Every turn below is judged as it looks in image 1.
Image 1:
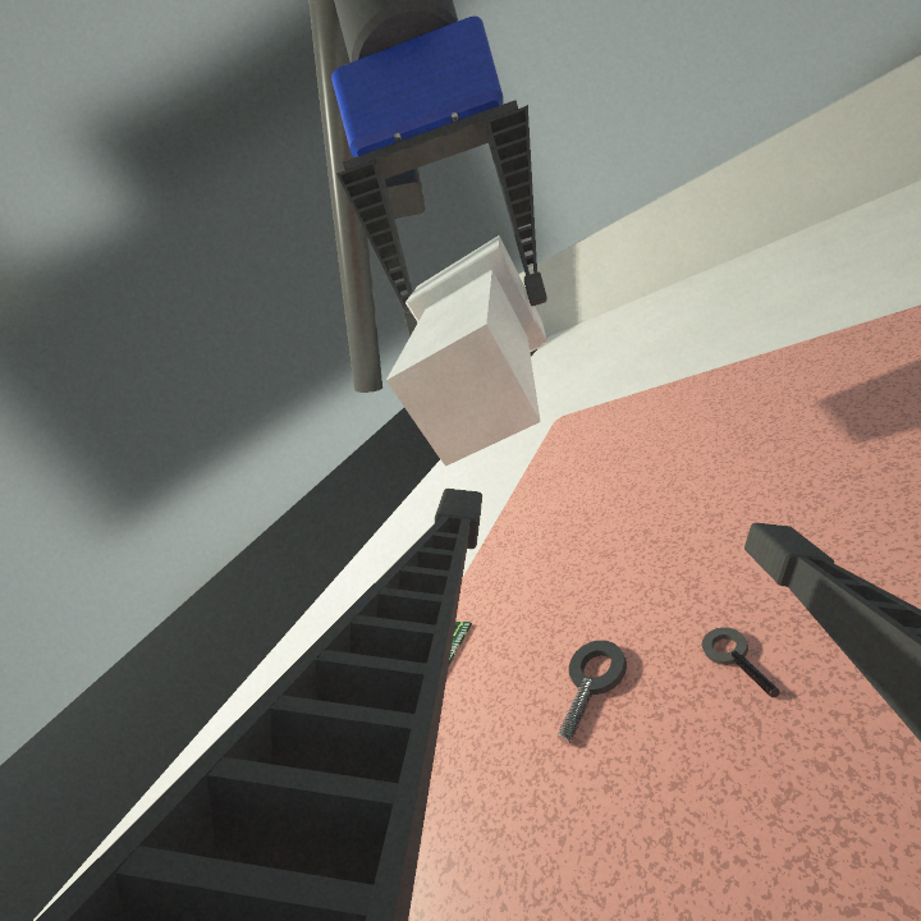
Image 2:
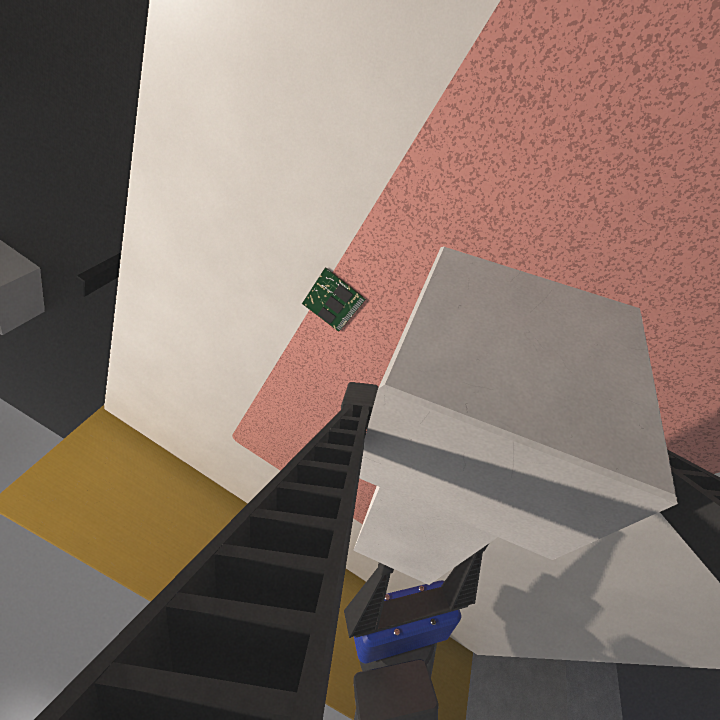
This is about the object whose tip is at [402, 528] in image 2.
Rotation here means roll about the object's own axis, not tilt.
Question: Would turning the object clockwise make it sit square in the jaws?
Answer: yes
